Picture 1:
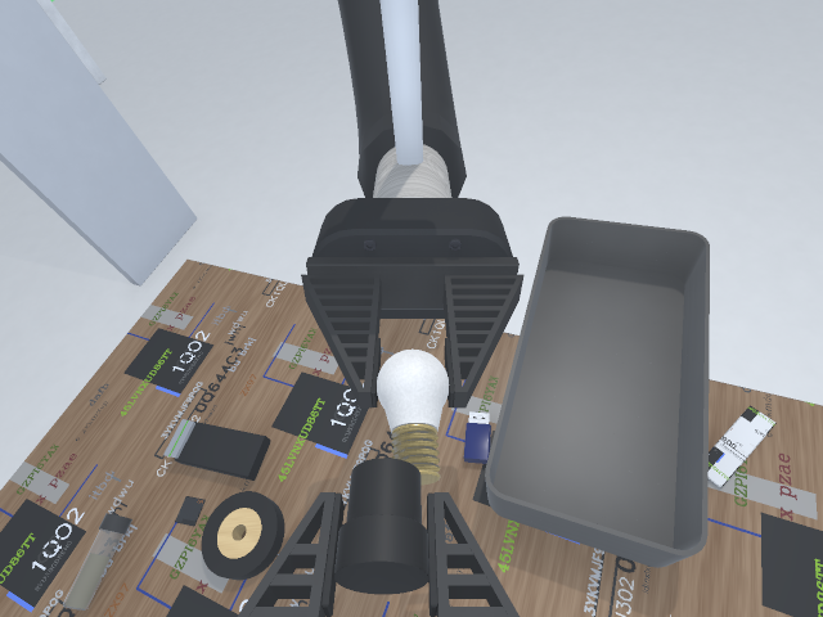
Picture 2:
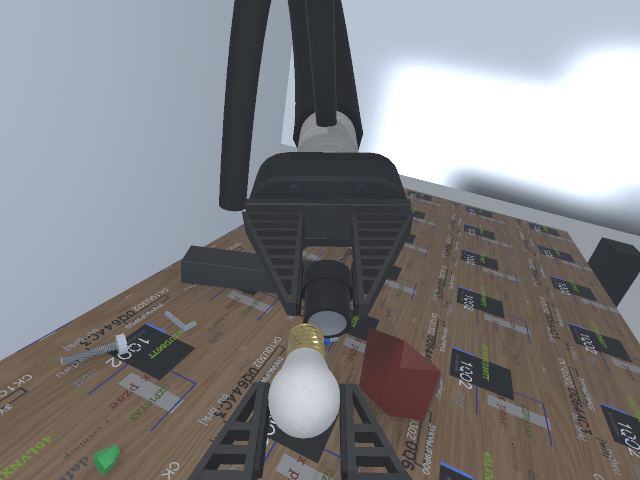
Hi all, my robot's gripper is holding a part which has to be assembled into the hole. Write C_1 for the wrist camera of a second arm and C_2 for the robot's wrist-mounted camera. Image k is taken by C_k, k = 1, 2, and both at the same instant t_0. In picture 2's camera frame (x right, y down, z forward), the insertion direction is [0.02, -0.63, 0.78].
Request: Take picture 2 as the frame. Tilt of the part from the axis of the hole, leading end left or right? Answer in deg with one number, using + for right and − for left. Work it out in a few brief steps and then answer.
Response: Leading end at [306, 336]
30 mm back along its center line: [304, 400]
If it were straight, that would be at [301, 413]
The difference has a component of 2.5 px right
At about 3.11 px/mm, that's 2.5 / 3.11 = 0.8 mm
Its rear end leans asin(0.8 / 30) = 2° that way, so its leading end points left
Answer: -2

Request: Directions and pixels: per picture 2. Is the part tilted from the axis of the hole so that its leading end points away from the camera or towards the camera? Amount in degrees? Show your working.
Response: If it were straight, the part would be seen about 54° from end-on
It's seen about 41° from end-on
Its rear end leans 54 - 41 = 13° towards the camera, so its leading end points away from the camera
Answer: 13° away

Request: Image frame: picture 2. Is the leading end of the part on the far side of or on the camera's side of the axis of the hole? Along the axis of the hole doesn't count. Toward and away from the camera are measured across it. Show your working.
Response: Picture 2: leading end at [306, 336], hole at [327, 323]
Picture 1: leading end at [416, 479], hole at [386, 476]
Let g be the gap along the axis, d the offset away from picture 2's camera, and s the offset to the right in picture 2
s ≈ -8.0 mm
In picture 2 it looks 4.9 mm out along the axis: 0.79 g + 0.62 d + 0.02 s = 4.9
In picture 1 it looks -0.8 mm out along the axis: 0.88 g - 0.46 d - 0.04 s = -0.8
Solving: g = 1.8 mm, d = 5.9 mm
Answer: Far side
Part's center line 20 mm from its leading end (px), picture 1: [413, 412]
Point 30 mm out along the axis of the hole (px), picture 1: [390, 387]
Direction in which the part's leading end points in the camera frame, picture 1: [0.03, 0.82, -0.57]
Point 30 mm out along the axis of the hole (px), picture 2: [327, 399]
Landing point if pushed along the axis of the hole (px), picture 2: [306, 332]
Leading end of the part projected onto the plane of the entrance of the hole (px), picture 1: [416, 486]

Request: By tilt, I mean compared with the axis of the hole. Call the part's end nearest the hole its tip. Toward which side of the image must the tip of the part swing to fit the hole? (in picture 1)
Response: Left

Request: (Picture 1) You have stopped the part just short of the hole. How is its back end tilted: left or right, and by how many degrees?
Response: Left, 2°

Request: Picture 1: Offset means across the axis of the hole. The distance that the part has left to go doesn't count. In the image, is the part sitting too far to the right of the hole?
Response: Yes

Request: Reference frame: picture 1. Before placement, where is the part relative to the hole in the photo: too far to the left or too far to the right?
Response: It's too far to the right.
